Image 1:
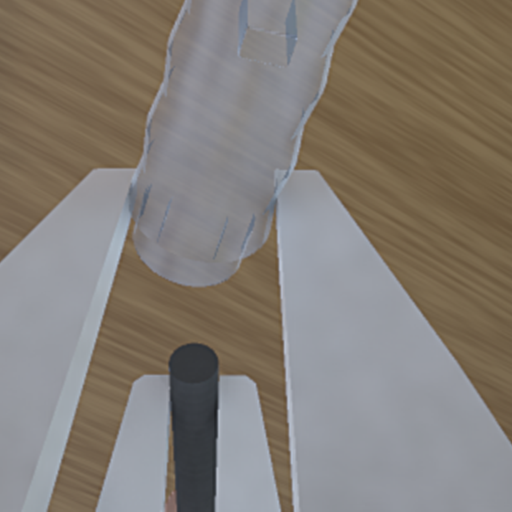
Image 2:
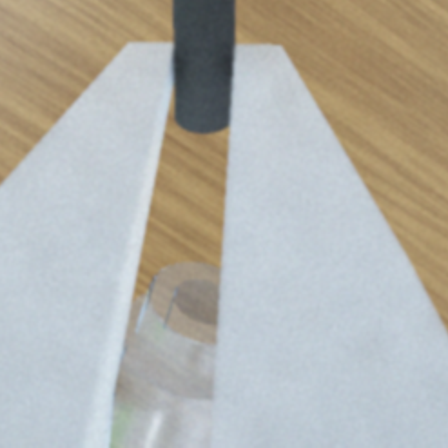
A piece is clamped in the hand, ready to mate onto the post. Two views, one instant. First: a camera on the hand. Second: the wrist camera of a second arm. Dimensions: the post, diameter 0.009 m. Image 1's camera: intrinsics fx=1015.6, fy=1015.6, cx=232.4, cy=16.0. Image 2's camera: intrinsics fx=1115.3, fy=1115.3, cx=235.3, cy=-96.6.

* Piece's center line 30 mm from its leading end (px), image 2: [158, 437]
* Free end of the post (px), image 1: [193, 362]
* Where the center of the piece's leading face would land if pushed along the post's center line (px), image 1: [192, 378]
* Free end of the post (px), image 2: [204, 116]
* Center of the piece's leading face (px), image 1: [187, 244]
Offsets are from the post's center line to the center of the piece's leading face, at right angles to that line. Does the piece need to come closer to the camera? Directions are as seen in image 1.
No.
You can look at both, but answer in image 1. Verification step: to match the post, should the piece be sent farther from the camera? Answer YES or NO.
YES
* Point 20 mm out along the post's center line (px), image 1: [190, 282]
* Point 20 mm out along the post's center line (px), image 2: [204, 225]
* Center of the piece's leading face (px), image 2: [204, 301]
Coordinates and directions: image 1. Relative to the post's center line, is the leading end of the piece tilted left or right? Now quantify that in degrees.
Left, 15°
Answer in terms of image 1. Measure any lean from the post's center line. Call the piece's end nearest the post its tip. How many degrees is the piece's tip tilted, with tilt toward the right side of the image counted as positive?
-15°
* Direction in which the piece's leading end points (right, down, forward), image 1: [-0.25, 0.82, 0.51]
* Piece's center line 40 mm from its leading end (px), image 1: [253, 42]
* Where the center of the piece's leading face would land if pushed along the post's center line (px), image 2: [203, 129]
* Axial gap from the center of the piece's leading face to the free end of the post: 32 mm
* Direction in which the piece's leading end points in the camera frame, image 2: [0.27, -0.89, -0.37]
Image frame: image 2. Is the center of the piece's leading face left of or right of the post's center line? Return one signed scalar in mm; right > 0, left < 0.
0
